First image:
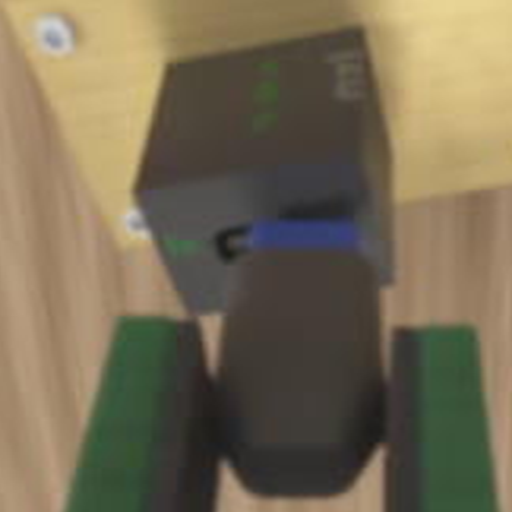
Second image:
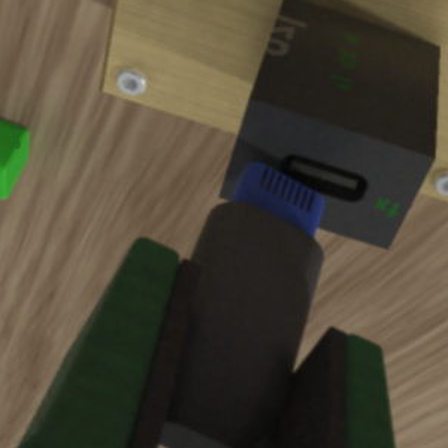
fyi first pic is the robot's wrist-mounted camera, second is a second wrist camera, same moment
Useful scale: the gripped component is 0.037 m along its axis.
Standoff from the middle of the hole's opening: 0.24 cm
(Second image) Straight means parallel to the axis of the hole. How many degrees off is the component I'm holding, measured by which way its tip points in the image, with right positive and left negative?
3.9°
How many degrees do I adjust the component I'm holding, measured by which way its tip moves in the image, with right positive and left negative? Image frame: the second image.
-3.9°
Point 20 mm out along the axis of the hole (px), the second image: (300, 291)
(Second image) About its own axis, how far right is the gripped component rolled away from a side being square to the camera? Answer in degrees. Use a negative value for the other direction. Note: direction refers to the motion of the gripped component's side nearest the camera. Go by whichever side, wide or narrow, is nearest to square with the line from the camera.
+14.4
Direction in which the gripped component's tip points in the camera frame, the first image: [-0.03, -0.65, 0.76]
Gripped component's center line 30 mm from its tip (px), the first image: (298, 418)
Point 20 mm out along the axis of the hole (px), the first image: (254, 367)
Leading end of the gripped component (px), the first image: (305, 238)
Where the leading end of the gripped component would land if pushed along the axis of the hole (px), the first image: (306, 224)
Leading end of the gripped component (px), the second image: (283, 187)
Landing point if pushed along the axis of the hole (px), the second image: (286, 175)
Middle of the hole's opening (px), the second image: (322, 178)
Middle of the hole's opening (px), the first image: (268, 241)
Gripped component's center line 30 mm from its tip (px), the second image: (214, 386)
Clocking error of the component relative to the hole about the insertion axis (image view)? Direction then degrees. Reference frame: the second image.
CW 13.2 deg
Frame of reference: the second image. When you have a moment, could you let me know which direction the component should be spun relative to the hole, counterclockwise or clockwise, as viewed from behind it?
Counterclockwise
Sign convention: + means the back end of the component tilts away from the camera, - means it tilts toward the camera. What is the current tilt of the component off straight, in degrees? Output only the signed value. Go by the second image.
+5.8
